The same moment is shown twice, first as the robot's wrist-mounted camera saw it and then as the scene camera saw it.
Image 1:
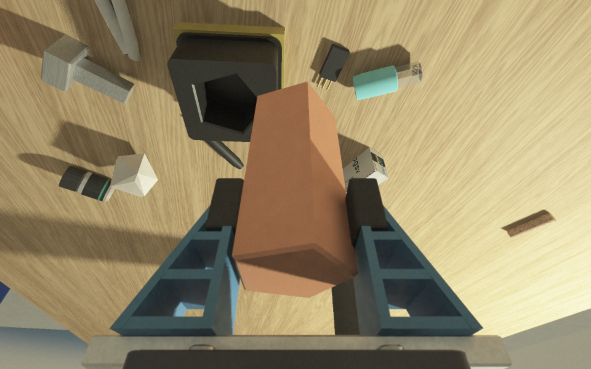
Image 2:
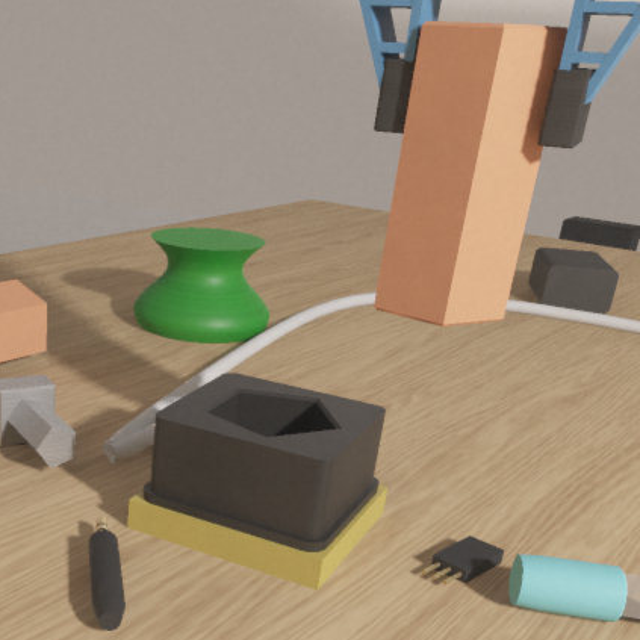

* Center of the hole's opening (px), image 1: x=227, y=106
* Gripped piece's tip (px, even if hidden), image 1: x=293, y=116
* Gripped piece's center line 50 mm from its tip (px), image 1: x=292, y=206
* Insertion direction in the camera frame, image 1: [0.00, -0.75, 0.66]
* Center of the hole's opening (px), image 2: x=273, y=411
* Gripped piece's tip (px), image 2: x=435, y=310
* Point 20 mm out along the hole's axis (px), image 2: x=281, y=348
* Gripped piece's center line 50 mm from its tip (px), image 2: x=471, y=126
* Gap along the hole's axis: 34.2 mm
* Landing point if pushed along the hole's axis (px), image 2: x=412, y=421
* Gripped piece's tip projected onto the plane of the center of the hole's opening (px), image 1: x=294, y=77
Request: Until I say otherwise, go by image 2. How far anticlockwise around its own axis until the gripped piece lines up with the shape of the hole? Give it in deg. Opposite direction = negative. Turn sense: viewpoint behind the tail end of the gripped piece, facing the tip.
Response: -3
